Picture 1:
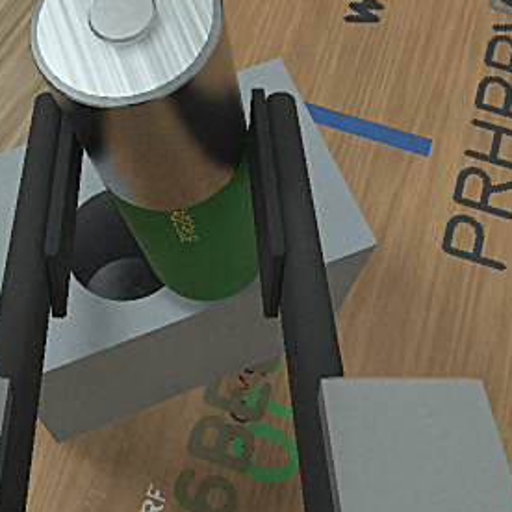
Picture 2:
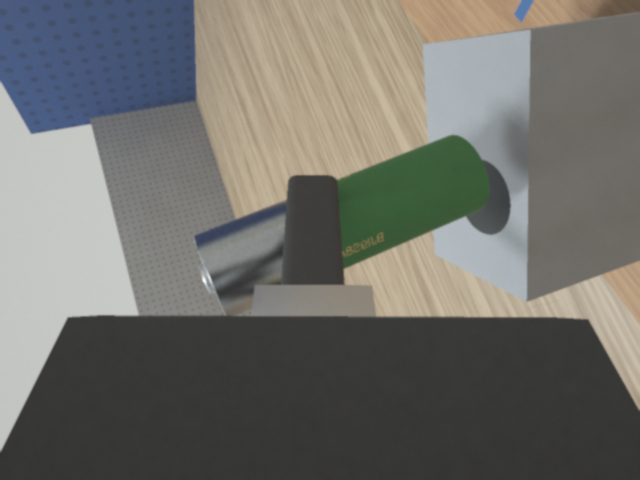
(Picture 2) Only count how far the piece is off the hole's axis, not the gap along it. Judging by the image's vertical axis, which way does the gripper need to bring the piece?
Down
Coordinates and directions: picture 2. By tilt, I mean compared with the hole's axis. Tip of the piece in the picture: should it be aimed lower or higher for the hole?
lower
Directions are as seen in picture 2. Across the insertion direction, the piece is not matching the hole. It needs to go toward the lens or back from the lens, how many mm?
Back from the lens, 14.1 mm.
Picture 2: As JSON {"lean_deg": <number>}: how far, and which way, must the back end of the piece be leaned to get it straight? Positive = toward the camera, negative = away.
{"lean_deg": 6}
